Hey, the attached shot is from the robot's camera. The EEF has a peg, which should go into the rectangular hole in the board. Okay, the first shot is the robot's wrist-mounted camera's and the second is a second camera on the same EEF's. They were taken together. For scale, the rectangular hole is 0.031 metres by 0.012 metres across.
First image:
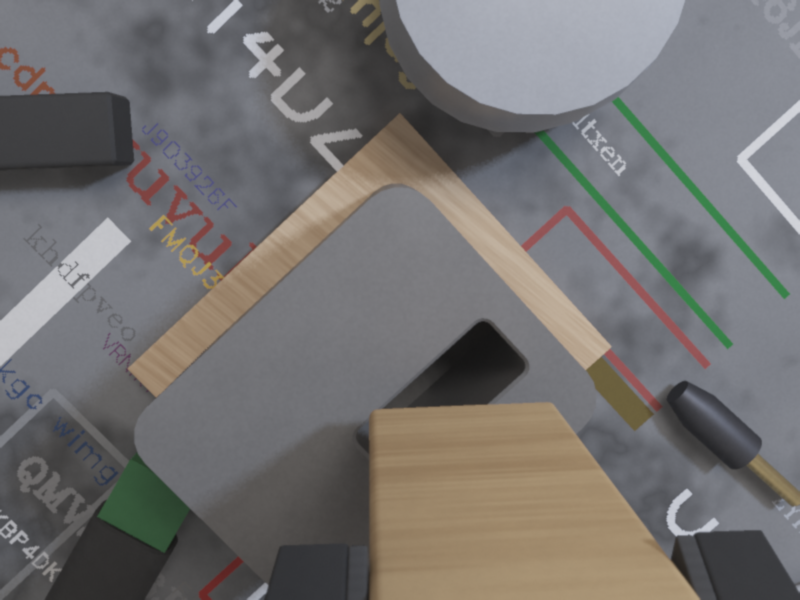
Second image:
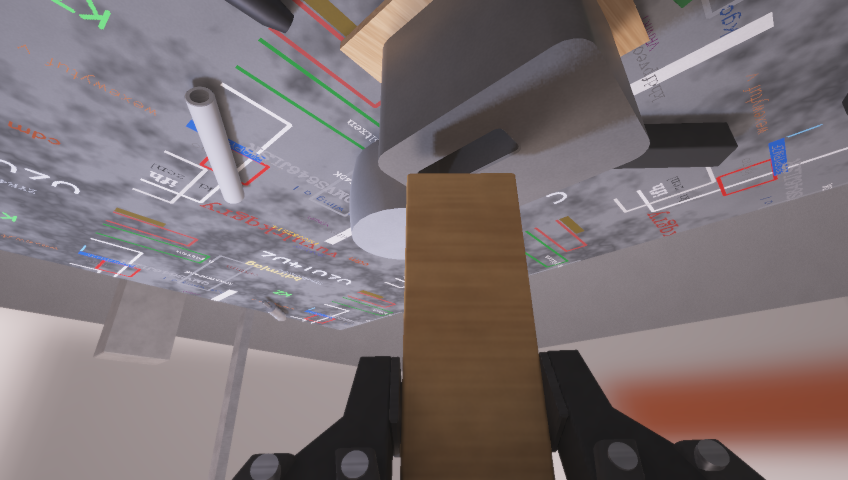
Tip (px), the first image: (463,438)
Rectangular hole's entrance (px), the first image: (440,402)
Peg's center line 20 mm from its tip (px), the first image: (478,483)
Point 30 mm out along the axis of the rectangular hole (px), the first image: (453,457)
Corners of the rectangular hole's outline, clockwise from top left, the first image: (351,437), (484,317), (530,367), (398,485)
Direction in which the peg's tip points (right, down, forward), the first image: [-0.04, -0.15, 0.99]
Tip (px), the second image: (459,185)
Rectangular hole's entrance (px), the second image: (466,162)
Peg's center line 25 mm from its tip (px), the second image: (463,264)
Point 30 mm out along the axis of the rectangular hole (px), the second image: (473,250)
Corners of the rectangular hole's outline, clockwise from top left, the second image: (415,174), (499,128), (521,149), (439,190)
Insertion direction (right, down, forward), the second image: [-0.01, -0.89, 0.45]
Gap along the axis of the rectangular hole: 1.07 cm
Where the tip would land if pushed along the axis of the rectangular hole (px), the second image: (457,155)
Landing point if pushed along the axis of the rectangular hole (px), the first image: (457,420)
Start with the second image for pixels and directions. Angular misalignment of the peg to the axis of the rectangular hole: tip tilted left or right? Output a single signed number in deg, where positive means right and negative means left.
0.9
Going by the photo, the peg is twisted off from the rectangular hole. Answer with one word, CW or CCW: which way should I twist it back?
CCW
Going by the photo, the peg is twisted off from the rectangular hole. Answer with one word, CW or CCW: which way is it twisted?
CW
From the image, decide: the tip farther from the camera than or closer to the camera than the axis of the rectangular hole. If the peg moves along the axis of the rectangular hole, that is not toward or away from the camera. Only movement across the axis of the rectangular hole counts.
Closer
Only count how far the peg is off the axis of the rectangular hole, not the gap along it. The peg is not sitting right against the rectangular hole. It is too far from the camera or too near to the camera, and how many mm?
Too near to the camera, by 3.7 mm.
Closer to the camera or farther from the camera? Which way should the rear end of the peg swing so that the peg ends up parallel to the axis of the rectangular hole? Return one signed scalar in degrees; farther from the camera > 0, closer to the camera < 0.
1.0
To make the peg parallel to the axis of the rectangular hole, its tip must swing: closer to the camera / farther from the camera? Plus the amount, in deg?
1.0° closer
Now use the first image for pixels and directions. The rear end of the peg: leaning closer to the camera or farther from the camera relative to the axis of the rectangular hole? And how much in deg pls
1.1° farther
